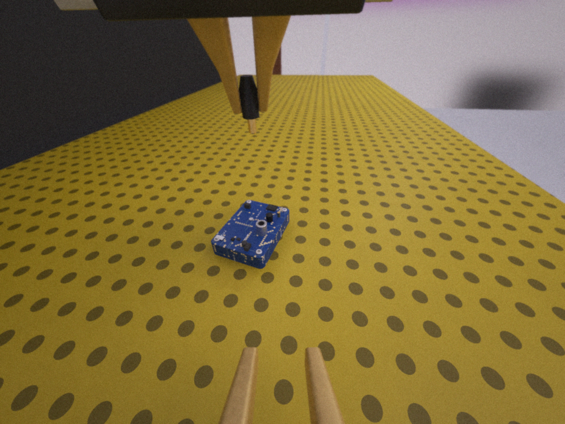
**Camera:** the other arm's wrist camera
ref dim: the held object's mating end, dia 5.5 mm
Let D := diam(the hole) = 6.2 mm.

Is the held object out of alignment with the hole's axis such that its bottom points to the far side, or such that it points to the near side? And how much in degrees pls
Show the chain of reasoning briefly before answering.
If it were straight, the held object would be seen about 72° from end-on
It's seen about 70° from end-on
Its top leans 72 - 70 = 2° to the near side, so its bottom points to the far side
=> Far side, 2°
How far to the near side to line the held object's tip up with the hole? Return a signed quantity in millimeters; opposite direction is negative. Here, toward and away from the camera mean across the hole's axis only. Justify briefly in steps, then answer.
Bottom at x=252, y=133, hole at x=261, y=223
Gap along the axis ≈ 85.3 mm
Pushed straight in, it lands at x=261, y=223
Its miss has a component of 0.5 px to the near side
Scale that way ≈ 0.7 px/mm
Offset = 0.5 / 0.7 = 0.7 mm
=> -0.7
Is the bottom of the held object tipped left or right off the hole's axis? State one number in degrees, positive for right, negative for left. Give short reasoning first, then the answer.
Bottom at x=252, y=133
30 mm back along its center line: x=247, y=84
If it were straight, that would be at x=248, y=84
The difference has a component of 1.0 px left
At about 1.63 px/mm, that's 1.0 / 1.63 = 0.6 mm
Its top leans asin(0.6 / 30) = 1° that way, so its bottom points right
=> 1
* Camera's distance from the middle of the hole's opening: 20.6 cm
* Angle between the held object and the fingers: 26°
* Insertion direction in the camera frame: [0.01, 0.79, 0.61]
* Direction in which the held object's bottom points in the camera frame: [0.03, 0.76, 0.65]
